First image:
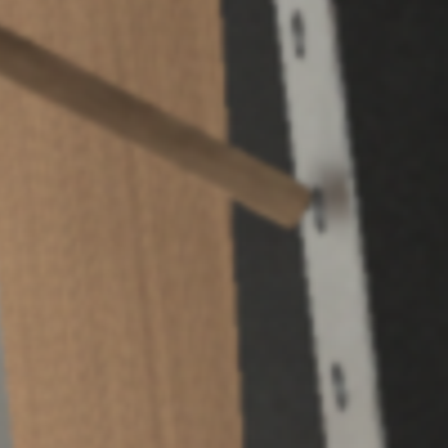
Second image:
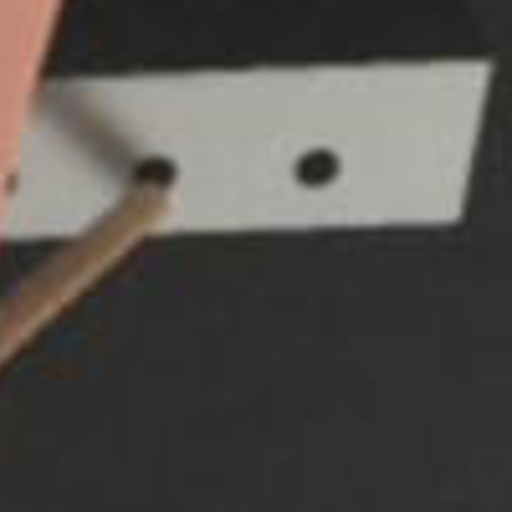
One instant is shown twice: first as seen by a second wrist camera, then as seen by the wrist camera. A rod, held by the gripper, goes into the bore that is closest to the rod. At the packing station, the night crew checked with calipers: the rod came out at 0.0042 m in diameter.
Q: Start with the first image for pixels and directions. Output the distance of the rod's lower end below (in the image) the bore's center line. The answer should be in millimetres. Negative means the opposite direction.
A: 0
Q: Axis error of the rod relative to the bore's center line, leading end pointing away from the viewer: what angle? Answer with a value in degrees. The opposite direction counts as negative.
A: 10
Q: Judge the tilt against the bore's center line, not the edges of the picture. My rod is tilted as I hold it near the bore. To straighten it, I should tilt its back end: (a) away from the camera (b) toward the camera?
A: a
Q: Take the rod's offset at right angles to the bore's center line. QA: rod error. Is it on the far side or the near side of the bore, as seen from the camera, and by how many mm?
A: Far side, 2 mm
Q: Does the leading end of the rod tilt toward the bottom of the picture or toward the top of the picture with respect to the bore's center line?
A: Down
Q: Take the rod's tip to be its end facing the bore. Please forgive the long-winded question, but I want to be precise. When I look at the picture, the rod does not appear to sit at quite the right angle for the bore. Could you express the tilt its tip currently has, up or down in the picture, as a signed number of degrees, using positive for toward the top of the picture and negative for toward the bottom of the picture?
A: -32°
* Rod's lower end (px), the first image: (301, 208)
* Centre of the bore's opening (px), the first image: (318, 209)
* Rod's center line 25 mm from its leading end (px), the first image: (65, 85)
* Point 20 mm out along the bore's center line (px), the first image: (102, 235)
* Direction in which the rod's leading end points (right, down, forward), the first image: [0.86, 0.46, 0.23]
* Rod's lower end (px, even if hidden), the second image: (152, 198)
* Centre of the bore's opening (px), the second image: (154, 175)
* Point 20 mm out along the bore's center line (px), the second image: (172, 296)
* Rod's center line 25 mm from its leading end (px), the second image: (28, 306)
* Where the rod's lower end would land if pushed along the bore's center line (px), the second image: (151, 192)
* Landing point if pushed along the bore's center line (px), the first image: (312, 207)
